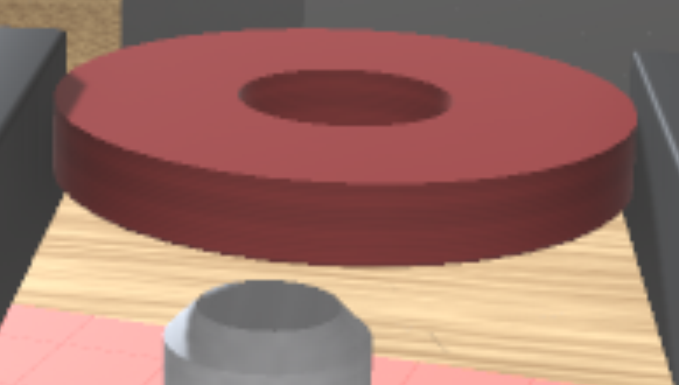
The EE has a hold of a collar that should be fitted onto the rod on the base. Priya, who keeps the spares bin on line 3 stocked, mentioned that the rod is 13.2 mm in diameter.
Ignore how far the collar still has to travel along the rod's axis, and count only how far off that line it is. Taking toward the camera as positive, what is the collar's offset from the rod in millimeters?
-3 mm
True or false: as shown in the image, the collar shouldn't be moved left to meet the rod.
False
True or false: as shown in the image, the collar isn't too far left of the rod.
True
